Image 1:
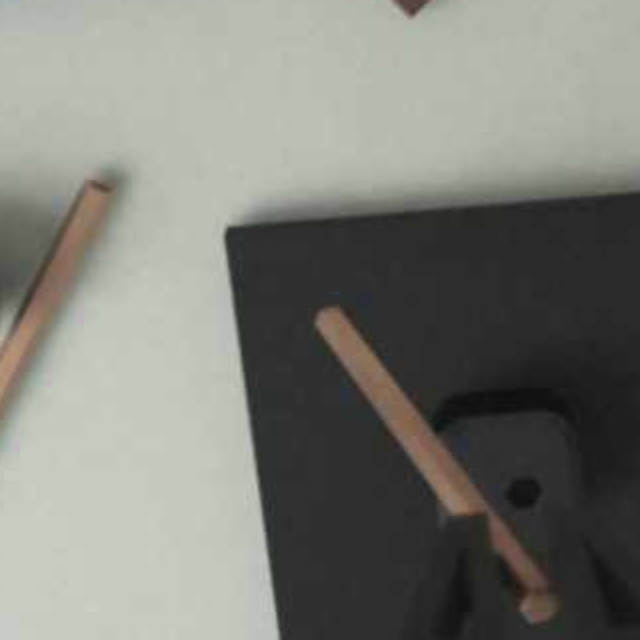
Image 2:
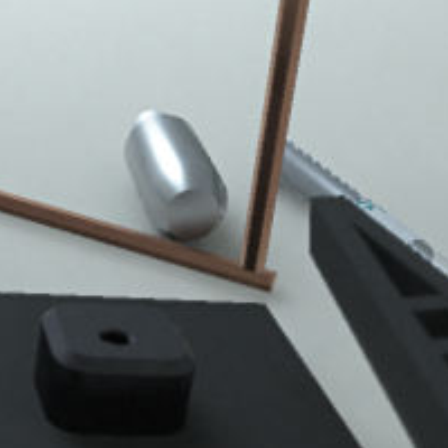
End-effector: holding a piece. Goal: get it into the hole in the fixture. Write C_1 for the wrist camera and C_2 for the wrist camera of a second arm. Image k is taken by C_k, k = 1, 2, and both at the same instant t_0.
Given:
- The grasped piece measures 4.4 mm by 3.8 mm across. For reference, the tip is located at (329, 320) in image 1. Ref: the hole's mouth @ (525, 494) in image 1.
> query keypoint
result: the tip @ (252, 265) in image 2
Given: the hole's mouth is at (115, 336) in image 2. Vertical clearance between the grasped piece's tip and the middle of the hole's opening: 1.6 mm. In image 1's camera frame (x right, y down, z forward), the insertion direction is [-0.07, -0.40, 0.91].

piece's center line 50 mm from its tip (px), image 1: (461, 497)
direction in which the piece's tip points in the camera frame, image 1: [-0.37, -0.48, 0.79]
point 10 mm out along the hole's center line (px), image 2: (125, 276)
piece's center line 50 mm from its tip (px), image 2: (292, 14)
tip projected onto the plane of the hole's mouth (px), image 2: (250, 274)
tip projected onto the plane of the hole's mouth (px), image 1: (330, 316)
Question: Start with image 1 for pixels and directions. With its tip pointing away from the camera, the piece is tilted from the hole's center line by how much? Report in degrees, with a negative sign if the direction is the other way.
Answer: -9
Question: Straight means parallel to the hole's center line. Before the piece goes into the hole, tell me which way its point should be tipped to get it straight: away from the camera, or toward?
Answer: Away
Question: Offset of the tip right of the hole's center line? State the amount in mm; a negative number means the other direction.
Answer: -24.6
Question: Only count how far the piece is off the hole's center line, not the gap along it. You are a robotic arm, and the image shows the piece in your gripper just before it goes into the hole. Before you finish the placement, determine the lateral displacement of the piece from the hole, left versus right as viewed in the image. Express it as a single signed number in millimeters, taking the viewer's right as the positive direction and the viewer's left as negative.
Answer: -24.6 mm
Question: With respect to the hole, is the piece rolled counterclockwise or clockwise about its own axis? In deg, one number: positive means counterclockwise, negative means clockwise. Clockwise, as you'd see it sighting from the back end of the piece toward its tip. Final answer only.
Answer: -1
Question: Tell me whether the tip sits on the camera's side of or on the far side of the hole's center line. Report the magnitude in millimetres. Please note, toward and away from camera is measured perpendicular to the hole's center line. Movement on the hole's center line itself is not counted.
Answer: camera's side, 29.3 mm
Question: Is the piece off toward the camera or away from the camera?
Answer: toward the camera
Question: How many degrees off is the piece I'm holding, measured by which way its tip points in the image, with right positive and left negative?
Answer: -17°
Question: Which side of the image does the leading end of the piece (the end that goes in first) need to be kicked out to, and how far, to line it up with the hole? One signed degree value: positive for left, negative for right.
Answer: -17°
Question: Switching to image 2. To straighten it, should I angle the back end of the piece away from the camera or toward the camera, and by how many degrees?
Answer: Away from the camera, 19 degrees
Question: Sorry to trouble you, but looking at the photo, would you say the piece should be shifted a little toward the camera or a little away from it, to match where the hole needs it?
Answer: toward
